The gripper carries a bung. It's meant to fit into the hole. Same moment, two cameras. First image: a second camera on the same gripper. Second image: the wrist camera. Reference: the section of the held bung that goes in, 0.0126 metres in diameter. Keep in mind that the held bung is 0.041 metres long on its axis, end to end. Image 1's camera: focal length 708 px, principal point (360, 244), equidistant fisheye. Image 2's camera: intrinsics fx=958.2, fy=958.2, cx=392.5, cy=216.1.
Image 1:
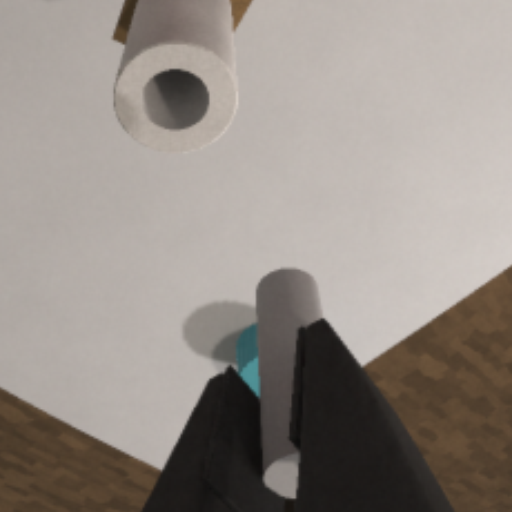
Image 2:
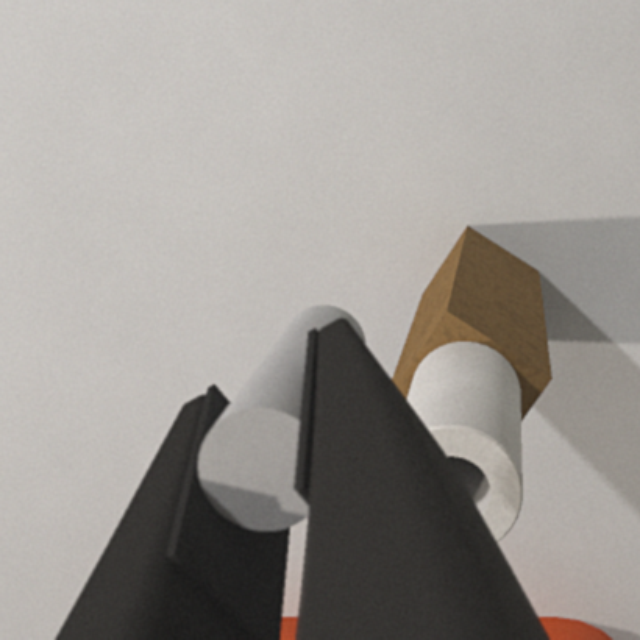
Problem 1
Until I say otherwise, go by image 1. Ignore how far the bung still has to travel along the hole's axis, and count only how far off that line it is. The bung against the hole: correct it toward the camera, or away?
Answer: toward the camera
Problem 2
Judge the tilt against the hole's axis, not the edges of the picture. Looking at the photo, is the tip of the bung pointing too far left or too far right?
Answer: It's pointing too far right.
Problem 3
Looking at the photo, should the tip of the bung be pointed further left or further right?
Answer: It should be pointed further left.
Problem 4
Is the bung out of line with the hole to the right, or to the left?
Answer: right
